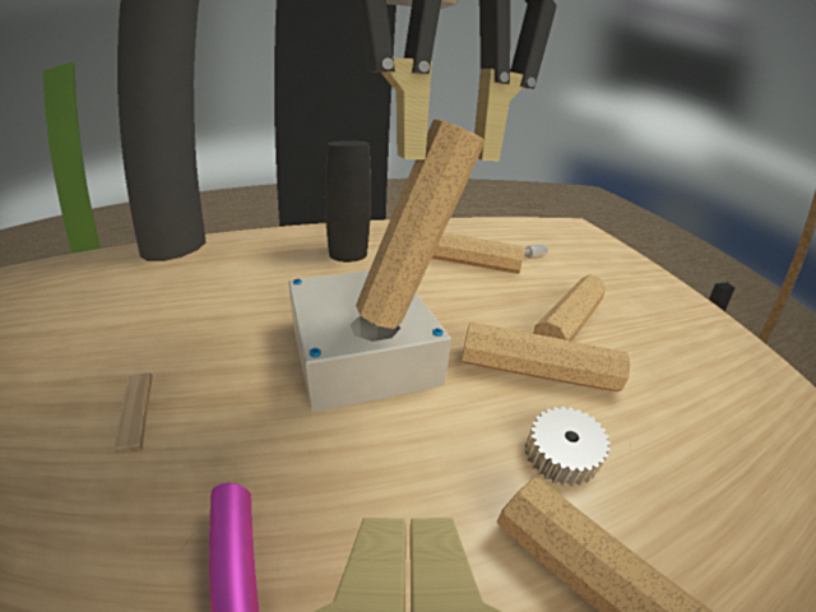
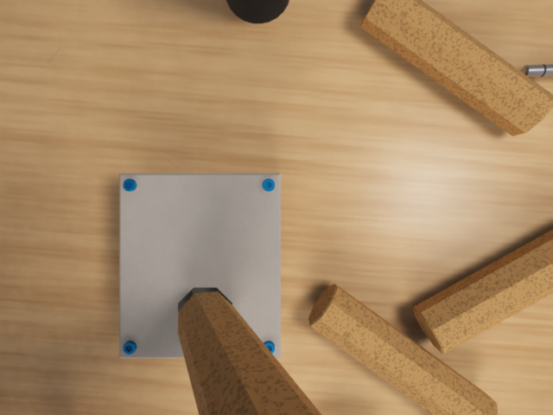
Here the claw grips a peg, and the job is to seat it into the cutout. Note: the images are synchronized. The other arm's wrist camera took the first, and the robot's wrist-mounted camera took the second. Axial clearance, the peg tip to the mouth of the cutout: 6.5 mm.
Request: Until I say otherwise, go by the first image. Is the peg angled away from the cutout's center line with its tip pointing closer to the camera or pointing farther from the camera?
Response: closer
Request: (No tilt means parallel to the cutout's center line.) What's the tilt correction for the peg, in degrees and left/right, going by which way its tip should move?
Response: 20° right
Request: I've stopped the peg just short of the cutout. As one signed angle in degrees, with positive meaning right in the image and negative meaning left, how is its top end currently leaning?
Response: 20°
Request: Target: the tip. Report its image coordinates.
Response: (378, 315)
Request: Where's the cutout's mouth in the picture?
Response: (375, 326)
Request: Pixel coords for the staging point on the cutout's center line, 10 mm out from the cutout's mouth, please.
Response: (375, 310)
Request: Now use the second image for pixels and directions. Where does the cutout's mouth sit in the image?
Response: (205, 314)
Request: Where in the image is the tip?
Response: (205, 318)
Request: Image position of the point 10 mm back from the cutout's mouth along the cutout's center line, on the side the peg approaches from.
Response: (200, 321)
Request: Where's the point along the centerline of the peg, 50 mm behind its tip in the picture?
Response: (232, 370)
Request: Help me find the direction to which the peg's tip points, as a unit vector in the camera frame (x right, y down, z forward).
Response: [-0.35, -0.02, 0.94]
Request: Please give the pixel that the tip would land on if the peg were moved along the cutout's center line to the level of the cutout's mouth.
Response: (208, 314)
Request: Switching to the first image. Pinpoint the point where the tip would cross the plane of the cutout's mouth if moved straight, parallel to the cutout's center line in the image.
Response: (378, 325)
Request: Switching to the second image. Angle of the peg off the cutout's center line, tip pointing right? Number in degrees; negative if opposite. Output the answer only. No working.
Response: -20
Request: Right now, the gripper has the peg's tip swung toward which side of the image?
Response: Left
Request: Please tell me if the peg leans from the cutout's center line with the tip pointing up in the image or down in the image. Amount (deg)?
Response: up, 1°
